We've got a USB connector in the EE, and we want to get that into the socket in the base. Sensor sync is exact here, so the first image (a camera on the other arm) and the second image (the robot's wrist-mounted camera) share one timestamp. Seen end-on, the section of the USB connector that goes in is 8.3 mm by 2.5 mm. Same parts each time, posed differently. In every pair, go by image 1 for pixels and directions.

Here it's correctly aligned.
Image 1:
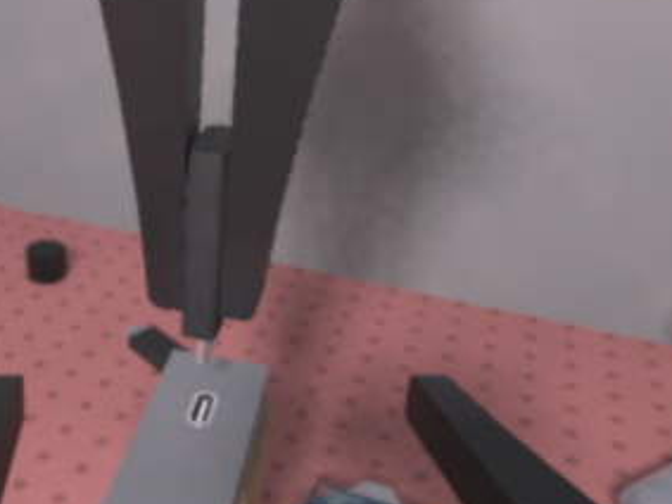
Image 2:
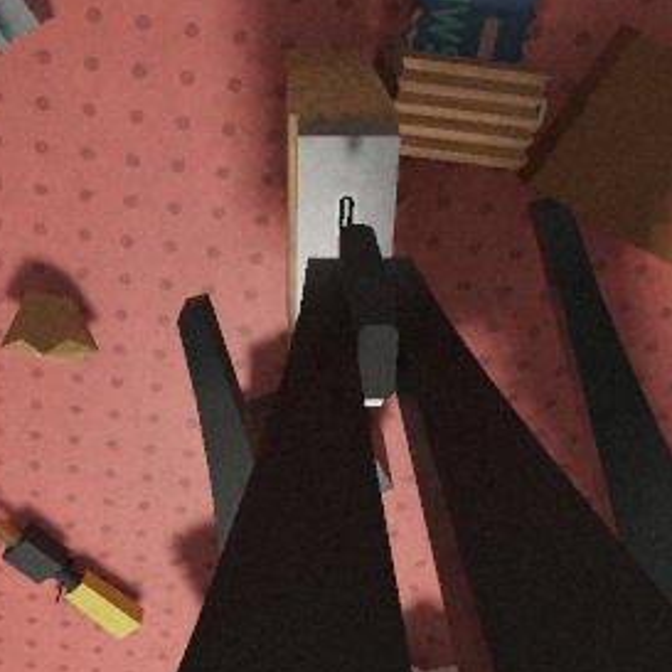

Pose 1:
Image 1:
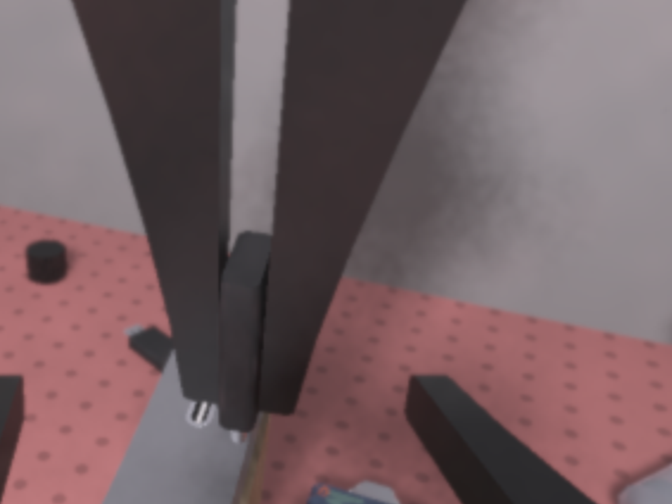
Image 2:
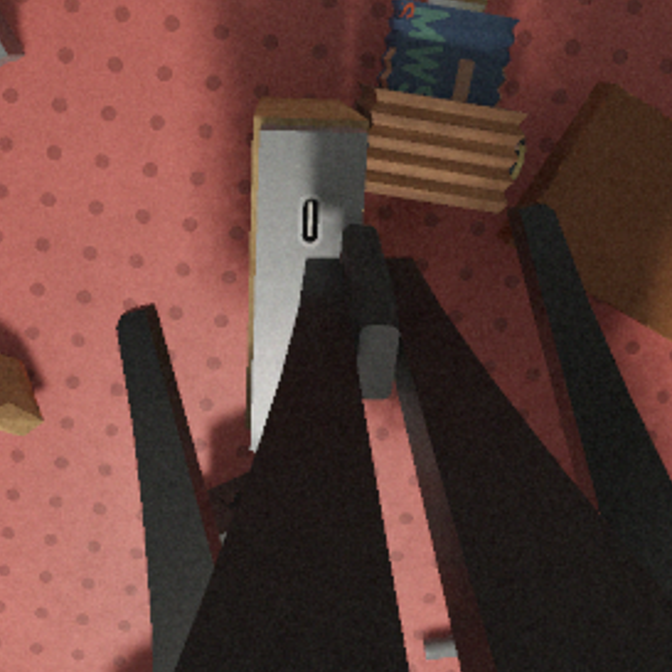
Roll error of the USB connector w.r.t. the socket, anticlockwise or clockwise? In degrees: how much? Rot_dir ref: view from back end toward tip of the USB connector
Clockwise, 1.4°

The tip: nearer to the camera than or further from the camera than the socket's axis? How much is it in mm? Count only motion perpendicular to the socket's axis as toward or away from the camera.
Nearer, 5 mm

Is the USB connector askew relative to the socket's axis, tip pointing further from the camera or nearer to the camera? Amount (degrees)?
Further, 11.0°

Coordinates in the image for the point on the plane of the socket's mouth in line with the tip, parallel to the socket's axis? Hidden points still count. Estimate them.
(242, 429)

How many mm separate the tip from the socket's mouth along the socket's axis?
1 mm

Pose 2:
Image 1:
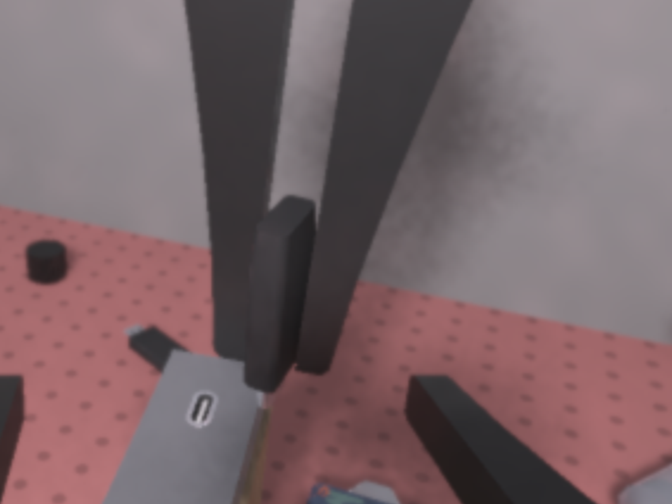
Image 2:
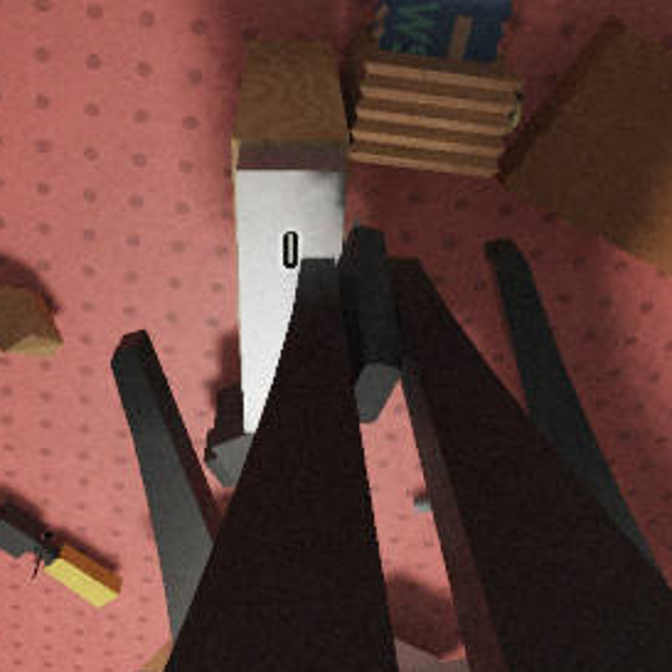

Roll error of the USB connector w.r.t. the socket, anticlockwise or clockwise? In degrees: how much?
Clockwise, 15.7°

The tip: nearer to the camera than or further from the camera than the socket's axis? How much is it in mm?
Further, 3 mm

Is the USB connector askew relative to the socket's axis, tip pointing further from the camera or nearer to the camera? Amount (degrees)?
Further, 5.9°

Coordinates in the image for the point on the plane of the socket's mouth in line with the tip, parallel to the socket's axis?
(269, 403)

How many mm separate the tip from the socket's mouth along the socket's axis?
2 mm
